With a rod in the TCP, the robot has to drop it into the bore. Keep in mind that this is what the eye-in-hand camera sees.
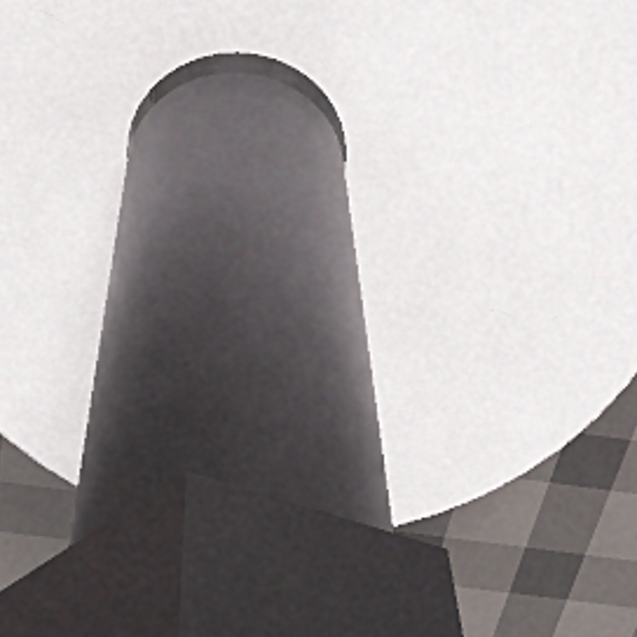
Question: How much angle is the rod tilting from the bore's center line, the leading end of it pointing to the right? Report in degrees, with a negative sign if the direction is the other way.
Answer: 0
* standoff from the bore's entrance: 1.1 mm
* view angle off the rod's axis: 26°
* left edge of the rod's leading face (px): (142, 166)
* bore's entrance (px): (237, 156)
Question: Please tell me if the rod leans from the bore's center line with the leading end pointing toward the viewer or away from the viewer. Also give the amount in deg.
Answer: 0°
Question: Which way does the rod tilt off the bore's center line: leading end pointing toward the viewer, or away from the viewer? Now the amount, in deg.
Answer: 0°
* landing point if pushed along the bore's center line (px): (235, 164)
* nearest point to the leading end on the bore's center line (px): (236, 160)
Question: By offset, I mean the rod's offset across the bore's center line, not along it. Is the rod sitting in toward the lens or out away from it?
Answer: out
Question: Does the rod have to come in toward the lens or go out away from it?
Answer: in
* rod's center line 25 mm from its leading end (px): (235, 265)
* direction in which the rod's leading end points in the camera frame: [-0.04, -0.55, 0.83]
